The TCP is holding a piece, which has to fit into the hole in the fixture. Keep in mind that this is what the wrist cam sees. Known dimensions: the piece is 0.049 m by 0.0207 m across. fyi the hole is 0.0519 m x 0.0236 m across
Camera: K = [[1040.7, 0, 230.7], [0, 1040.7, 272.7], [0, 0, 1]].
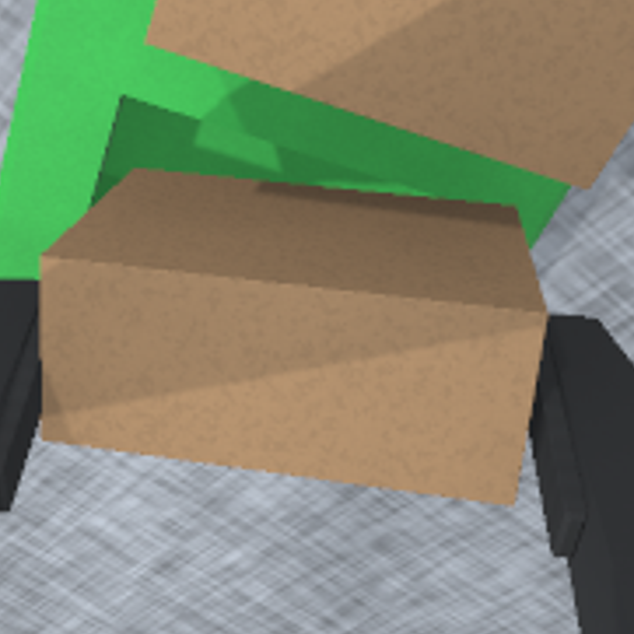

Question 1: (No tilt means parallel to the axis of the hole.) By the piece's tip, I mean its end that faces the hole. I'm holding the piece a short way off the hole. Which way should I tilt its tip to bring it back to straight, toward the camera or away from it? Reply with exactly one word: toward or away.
toward

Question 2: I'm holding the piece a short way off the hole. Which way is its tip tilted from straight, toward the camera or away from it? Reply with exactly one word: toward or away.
away

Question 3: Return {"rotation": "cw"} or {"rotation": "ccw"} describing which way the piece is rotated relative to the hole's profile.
{"rotation": "ccw"}

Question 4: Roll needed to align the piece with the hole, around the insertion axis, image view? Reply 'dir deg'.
cw 17

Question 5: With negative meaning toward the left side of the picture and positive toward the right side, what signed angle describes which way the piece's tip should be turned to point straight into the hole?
-5°

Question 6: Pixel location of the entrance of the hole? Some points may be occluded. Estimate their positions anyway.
[284, 227]

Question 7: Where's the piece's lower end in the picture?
[313, 262]

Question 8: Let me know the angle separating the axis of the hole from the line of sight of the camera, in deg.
35°

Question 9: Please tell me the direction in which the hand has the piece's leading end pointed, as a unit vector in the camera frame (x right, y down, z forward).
[0.17, -0.33, 0.93]

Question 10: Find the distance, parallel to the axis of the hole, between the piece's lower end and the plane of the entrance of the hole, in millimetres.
6 mm

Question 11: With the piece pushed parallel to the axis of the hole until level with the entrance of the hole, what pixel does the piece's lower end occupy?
[314, 237]
